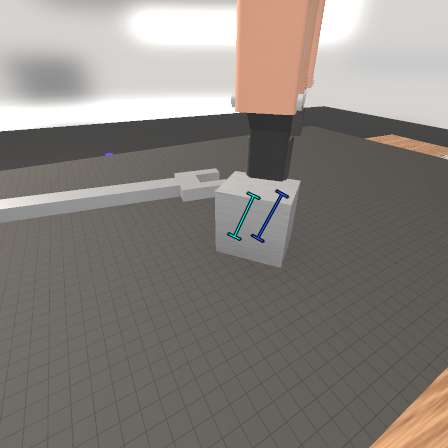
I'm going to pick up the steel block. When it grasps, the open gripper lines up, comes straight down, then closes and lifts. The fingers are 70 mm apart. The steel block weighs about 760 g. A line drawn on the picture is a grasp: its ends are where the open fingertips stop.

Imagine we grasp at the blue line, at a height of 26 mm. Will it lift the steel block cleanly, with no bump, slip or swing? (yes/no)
yes
